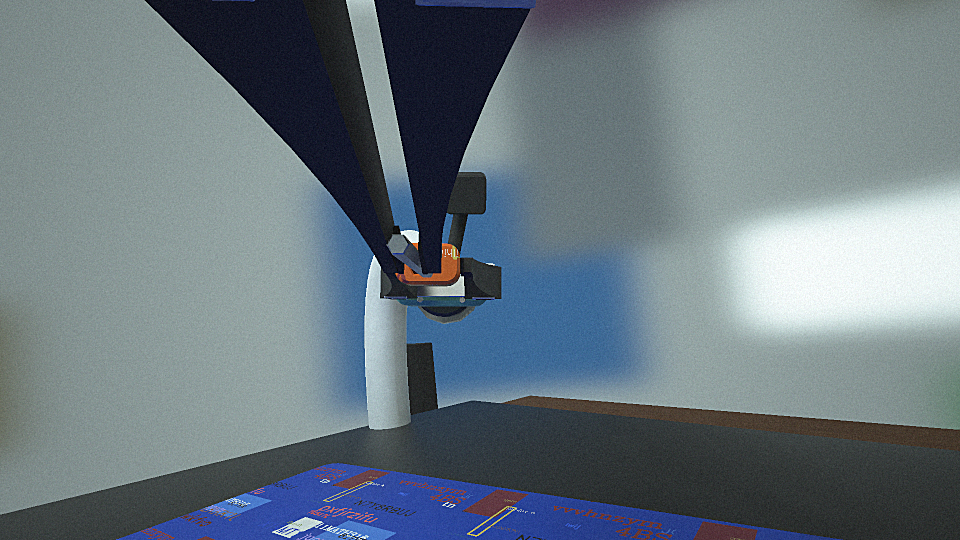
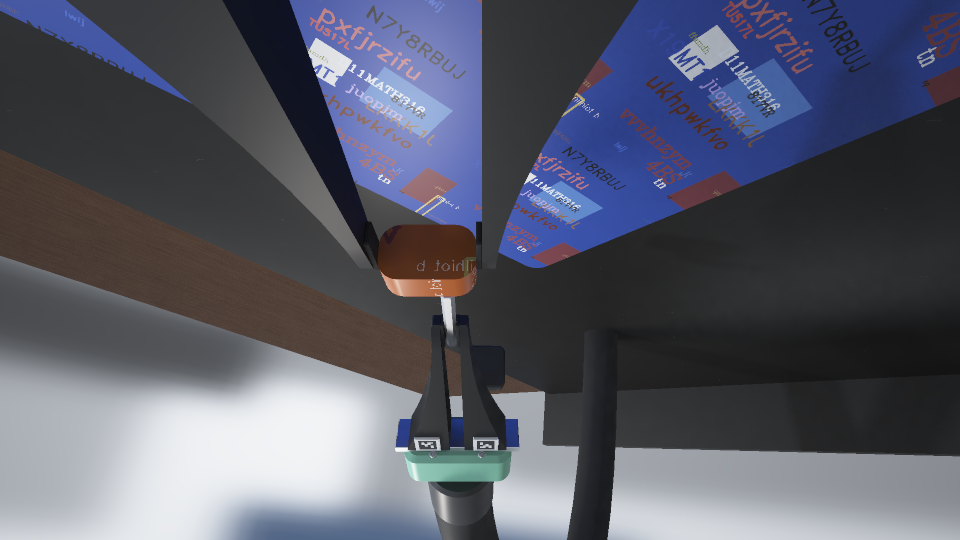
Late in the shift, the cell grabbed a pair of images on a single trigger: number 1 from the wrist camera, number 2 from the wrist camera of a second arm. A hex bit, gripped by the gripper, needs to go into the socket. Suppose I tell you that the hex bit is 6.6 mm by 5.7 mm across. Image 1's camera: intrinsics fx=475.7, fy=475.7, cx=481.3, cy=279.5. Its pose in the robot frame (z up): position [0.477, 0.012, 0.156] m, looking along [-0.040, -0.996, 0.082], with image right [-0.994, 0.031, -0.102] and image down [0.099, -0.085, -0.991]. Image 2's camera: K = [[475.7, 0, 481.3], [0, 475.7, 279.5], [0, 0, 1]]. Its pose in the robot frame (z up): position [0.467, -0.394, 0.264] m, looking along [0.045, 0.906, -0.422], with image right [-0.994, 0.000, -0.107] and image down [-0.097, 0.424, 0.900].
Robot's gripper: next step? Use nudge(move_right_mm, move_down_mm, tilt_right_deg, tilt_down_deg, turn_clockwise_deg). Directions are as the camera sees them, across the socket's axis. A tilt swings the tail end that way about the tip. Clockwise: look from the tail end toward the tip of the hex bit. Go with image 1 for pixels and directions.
nudge(-8.3, -5.4, 2, 0, 2)
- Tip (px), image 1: [427, 271]
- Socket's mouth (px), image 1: [417, 268]
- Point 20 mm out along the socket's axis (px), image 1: [412, 263]
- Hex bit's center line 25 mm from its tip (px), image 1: [420, 264]
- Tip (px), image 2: [447, 292]
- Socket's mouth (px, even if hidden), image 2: [418, 265]
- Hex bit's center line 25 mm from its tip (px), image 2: [449, 312]
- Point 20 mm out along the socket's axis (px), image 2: [424, 287]
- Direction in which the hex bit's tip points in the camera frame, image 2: [0.03, -0.42, -0.91]
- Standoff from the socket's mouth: 37.8 mm
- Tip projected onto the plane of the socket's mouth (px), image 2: [440, 253]
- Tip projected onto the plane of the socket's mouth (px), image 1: [433, 278]
